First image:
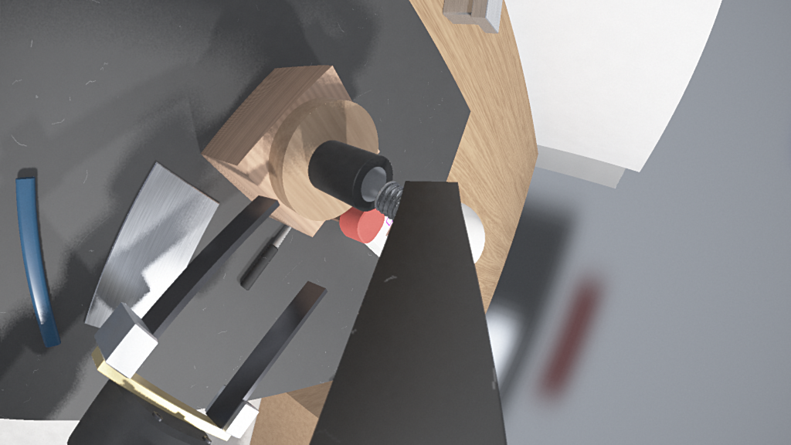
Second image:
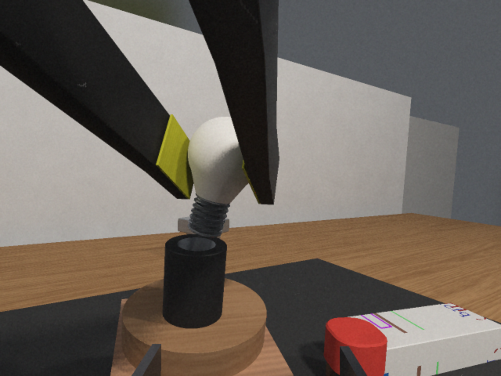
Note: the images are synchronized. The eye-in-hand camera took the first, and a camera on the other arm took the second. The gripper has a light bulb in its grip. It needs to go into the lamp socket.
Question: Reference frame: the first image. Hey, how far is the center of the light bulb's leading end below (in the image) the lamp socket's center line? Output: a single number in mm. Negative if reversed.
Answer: 2.7

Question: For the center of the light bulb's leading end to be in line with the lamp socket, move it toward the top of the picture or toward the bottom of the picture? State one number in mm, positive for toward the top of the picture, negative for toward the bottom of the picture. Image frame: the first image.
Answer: 2.7

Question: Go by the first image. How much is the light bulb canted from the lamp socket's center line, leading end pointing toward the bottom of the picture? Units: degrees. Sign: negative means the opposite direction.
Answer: -9

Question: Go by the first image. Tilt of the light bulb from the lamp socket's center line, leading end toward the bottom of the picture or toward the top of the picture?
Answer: Up

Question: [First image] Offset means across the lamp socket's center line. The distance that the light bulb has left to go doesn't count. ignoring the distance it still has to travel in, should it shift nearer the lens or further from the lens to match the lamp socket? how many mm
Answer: nearer the lens, 2.2 mm

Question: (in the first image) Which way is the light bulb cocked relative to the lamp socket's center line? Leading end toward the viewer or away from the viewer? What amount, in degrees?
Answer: Toward, 8 deg

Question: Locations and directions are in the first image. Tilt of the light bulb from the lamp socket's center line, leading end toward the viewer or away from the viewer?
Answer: Toward
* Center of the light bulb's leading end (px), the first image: (385, 195)
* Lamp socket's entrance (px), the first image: (374, 184)
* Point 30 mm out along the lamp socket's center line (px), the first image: (423, 205)
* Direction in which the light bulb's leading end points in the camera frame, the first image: [-0.75, -0.53, 0.39]
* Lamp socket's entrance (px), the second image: (196, 243)
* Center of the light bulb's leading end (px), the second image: (204, 230)
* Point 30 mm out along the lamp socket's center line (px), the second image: (200, 181)
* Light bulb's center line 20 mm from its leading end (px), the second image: (215, 190)
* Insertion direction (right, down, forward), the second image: [-0.08, 0.98, 0.18]
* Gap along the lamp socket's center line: 7.3 mm
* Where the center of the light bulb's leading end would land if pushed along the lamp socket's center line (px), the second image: (203, 244)
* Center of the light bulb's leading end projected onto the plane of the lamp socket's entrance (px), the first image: (374, 190)
